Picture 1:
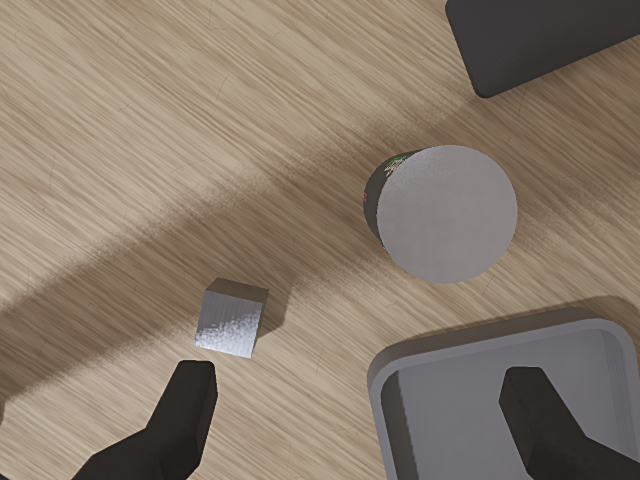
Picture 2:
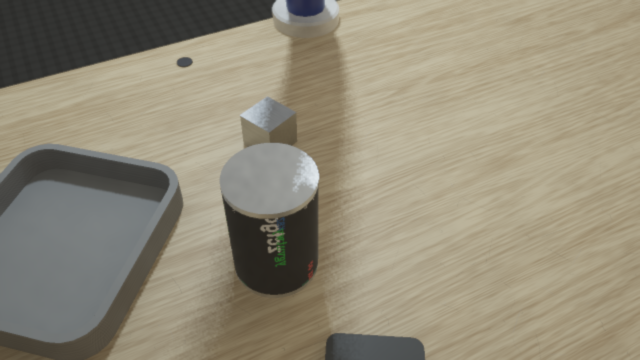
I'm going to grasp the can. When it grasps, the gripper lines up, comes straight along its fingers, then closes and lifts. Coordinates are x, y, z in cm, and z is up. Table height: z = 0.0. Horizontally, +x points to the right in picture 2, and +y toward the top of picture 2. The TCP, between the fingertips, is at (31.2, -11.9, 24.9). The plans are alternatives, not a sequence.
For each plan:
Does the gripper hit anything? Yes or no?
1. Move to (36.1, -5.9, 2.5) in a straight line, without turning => No
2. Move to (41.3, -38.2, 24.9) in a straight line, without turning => No
